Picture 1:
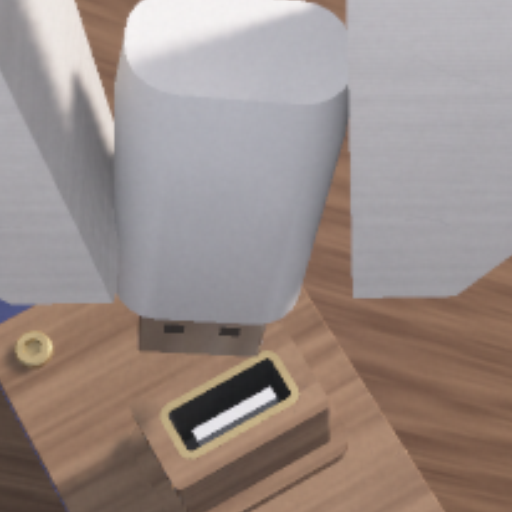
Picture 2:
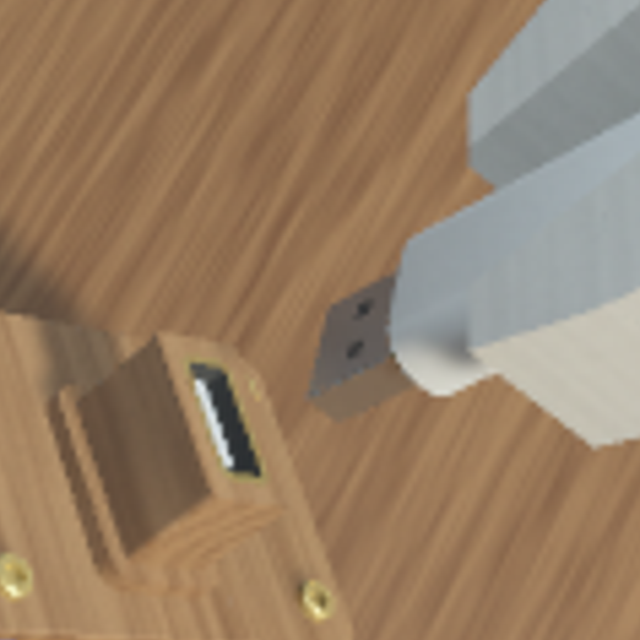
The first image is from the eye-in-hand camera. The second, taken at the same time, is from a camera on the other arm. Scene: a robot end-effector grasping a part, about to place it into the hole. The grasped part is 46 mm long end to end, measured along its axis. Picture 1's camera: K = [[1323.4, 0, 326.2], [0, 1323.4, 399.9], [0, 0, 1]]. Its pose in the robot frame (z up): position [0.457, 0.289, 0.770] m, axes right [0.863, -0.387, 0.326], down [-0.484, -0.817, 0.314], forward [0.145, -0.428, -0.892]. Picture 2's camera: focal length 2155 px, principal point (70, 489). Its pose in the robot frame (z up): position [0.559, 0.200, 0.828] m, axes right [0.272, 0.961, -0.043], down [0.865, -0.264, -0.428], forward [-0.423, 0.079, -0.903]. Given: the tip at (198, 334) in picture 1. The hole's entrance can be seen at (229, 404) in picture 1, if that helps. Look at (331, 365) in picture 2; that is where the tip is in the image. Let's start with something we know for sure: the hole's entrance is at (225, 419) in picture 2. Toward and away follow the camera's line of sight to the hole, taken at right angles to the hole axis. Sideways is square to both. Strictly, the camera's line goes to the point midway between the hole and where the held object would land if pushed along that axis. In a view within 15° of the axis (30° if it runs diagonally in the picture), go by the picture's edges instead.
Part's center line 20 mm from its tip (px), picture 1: (213, 234)
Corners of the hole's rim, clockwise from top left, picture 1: (166, 413), (269, 356), (293, 395), (189, 453)
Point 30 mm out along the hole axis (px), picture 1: (199, 295)
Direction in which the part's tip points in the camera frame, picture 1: [-0.15, 0.38, 0.91]
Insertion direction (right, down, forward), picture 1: [0.01, 0.31, 0.95]
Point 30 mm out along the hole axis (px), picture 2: (445, 245)
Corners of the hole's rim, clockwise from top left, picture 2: (187, 361), (223, 367), (263, 477), (226, 472)
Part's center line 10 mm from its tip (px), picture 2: (410, 325)
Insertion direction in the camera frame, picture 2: [-0.61, 0.49, 0.62]
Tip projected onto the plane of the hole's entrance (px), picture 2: (256, 423)
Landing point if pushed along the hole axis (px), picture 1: (209, 371)

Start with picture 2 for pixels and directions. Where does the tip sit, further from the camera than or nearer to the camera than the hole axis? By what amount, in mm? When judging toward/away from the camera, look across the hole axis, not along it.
4 mm further

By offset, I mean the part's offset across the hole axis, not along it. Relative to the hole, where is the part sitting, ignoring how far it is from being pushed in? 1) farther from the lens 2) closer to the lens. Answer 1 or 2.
1

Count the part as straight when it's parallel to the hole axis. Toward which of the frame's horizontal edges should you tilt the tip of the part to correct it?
Toward the bottom edge

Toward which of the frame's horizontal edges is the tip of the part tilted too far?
Toward the top edge

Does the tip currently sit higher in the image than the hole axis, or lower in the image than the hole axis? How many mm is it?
2 mm lower

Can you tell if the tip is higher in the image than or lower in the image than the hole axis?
Lower

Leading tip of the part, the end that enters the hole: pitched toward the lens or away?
Away

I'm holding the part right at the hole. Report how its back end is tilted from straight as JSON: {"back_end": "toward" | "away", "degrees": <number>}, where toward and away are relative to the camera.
{"back_end": "toward", "degrees": 6}

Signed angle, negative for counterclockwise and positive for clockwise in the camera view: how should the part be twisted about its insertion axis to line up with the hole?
-30°

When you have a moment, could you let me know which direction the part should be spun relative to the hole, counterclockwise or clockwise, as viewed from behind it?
Counterclockwise

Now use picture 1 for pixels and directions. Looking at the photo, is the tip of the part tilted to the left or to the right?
To the left.

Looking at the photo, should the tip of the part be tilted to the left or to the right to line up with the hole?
To the right.
